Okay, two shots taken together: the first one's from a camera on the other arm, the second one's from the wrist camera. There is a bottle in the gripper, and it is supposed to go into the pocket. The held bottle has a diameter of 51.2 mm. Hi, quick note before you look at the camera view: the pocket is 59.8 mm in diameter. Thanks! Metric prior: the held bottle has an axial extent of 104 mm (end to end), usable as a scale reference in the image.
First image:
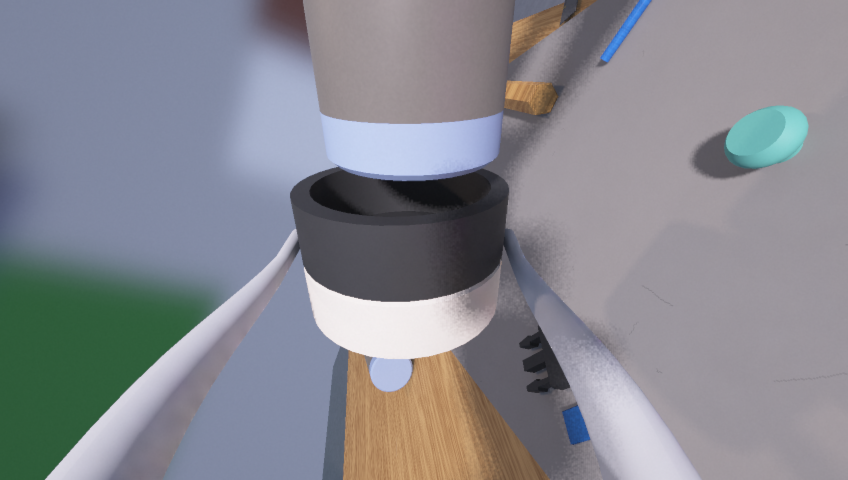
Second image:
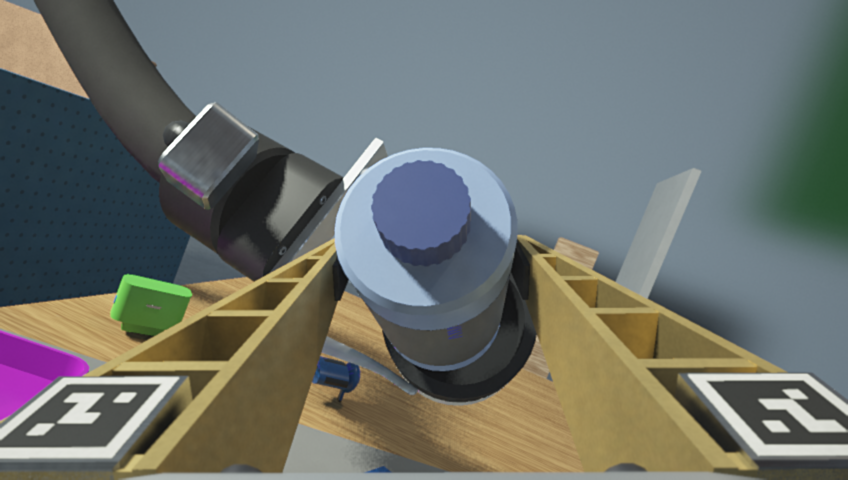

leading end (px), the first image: (413, 154)
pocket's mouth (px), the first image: (401, 183)
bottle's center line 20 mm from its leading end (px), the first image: (411, 82)
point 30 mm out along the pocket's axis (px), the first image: (397, 85)
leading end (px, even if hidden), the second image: (441, 312)
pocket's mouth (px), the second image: (459, 317)
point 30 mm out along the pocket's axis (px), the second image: (461, 300)
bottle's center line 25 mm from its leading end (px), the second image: (438, 295)
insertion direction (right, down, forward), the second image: [0.03, 0.36, 0.93]
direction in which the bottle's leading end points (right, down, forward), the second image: [0.08, 0.39, 0.92]
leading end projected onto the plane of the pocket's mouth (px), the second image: (441, 317)
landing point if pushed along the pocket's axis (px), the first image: (414, 188)

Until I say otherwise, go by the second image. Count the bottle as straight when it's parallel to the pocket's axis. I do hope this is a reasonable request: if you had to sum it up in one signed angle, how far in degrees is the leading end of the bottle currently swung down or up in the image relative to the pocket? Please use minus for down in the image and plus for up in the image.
-1.8°

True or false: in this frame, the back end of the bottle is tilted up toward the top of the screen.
True

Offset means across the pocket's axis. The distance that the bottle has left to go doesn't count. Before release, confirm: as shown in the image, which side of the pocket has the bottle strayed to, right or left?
Left

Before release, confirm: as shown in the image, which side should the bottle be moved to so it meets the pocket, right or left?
Right

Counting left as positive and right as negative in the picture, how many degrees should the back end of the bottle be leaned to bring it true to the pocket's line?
-2.9°

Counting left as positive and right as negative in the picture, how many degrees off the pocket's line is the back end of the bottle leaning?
2.9°

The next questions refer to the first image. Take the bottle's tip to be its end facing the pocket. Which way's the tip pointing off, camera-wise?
Away from the camera.

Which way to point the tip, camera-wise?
Toward the camera.
